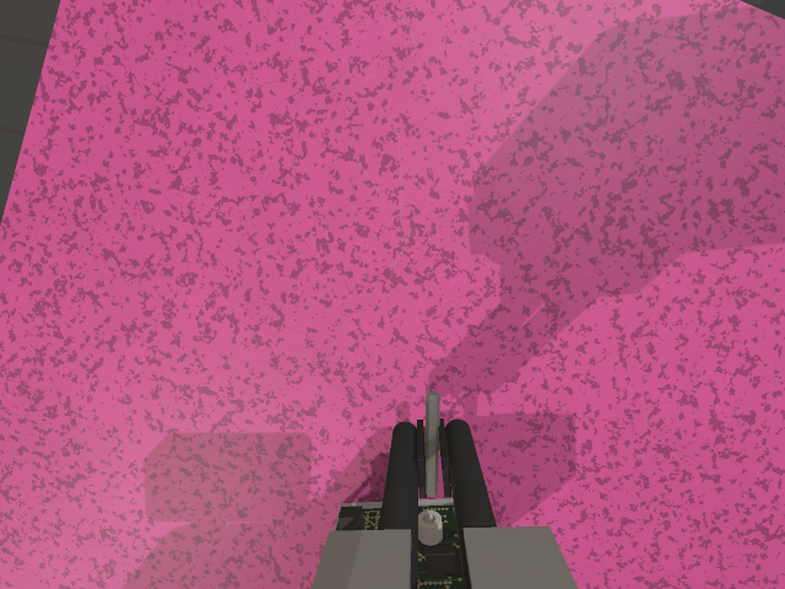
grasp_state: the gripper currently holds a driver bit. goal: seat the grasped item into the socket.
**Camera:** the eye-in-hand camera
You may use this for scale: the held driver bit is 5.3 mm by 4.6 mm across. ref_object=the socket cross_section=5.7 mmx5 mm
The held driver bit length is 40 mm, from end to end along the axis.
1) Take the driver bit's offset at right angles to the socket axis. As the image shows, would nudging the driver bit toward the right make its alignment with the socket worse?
Yes
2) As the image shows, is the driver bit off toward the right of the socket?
Yes
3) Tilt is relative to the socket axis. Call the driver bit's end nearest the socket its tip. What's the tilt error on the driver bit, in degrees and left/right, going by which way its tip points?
5° left
